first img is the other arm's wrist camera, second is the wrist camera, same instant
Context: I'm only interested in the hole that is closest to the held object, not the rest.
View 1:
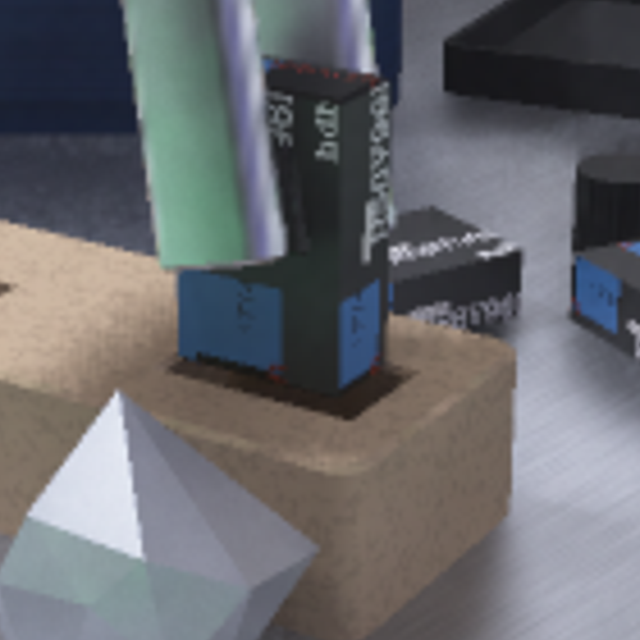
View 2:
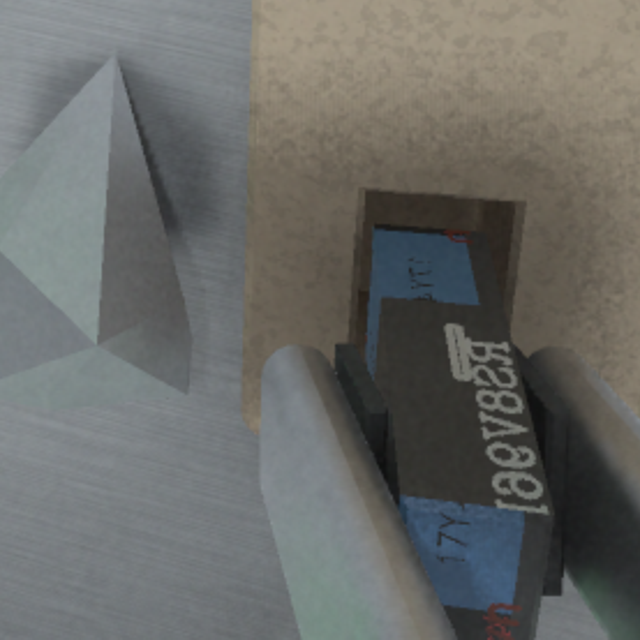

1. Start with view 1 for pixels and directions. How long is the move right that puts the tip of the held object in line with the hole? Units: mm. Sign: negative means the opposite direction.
+0.5
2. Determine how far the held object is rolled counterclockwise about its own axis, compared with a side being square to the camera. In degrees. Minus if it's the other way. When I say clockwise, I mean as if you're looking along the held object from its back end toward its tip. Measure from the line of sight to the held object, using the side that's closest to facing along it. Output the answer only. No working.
-33
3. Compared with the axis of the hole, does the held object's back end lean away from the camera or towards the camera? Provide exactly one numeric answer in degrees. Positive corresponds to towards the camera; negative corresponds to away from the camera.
0
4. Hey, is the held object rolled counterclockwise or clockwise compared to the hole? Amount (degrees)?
0 deg
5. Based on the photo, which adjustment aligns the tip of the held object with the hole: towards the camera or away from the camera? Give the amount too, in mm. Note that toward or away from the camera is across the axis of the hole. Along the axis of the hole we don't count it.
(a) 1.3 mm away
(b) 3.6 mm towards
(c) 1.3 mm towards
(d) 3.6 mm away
a
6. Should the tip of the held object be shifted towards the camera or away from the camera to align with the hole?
away
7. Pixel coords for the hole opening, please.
[285, 369]
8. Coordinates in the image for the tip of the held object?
[281, 364]
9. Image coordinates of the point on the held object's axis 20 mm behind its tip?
[281, 237]
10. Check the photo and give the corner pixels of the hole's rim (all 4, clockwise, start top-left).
[160, 366], [227, 326], [411, 372], [348, 417]
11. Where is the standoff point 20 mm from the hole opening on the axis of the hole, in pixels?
[284, 243]
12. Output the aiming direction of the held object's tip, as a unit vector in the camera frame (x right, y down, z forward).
[0.03, 0.91, 0.41]
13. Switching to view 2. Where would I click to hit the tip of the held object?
[420, 316]
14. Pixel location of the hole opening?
[430, 308]
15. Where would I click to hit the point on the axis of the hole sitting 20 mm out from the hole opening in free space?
[447, 421]
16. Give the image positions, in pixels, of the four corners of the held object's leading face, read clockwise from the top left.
[379, 225], [477, 233], [458, 402], [366, 392]
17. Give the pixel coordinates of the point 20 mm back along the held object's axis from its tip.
[436, 431]
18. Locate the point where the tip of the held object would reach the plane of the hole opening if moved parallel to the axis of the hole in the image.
[419, 309]
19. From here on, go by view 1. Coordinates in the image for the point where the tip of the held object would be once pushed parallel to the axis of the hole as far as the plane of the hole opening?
[281, 373]
